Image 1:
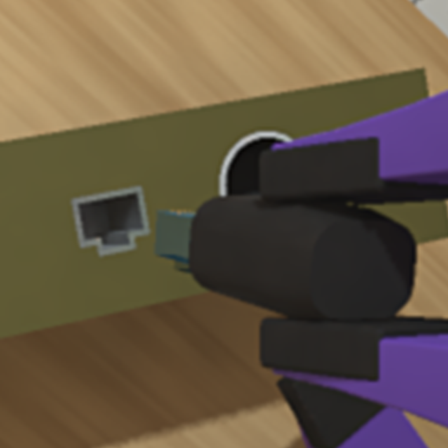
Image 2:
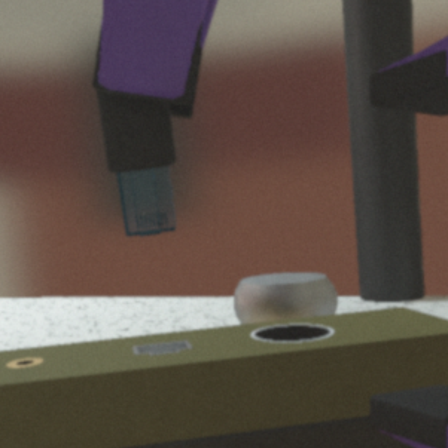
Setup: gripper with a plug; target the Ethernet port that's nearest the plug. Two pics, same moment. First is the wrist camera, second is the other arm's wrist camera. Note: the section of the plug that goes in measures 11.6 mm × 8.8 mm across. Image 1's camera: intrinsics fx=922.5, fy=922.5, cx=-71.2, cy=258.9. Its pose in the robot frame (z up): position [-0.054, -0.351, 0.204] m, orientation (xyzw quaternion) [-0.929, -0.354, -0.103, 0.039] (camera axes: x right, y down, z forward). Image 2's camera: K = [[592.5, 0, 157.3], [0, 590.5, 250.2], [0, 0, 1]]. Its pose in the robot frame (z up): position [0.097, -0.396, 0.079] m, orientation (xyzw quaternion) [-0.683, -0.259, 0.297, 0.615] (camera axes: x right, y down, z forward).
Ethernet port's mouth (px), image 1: (111, 216)
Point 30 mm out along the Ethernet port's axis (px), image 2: (151, 225)
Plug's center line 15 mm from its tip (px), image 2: (143, 168)
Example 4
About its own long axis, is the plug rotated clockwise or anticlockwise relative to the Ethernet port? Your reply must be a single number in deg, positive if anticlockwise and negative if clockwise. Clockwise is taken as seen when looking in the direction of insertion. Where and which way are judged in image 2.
-11.1
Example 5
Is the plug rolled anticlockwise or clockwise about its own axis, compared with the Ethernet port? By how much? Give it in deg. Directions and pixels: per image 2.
11.1° clockwise
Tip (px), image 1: (190, 233)
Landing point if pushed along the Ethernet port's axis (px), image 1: (113, 237)
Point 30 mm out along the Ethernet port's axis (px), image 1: (192, 207)
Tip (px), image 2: (152, 231)
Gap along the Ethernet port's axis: 2.9 cm
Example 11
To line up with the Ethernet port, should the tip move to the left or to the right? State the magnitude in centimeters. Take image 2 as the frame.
0.0 cm
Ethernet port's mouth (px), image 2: (161, 347)
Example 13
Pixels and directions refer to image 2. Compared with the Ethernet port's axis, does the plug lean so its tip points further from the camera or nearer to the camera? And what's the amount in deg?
6.9° further
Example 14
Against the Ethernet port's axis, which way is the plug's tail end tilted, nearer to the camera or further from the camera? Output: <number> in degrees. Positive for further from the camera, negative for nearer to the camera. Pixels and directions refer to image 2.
-6.9
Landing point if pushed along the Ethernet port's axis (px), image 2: (162, 351)
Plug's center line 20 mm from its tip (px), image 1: (259, 247)
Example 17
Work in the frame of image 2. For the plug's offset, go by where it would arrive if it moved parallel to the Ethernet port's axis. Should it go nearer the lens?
No
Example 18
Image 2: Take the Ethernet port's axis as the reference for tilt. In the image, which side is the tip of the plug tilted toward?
Right
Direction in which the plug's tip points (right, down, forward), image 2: [0.14, 0.97, 0.19]
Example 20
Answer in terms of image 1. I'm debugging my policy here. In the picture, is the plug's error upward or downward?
Downward
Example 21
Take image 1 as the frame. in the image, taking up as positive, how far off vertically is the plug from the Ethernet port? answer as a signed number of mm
-4 mm
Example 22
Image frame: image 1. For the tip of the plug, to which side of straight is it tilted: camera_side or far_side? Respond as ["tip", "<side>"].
["tip", "far_side"]
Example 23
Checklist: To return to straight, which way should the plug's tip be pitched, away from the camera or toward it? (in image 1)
The tip should be pitched 2.9° toward the camera.
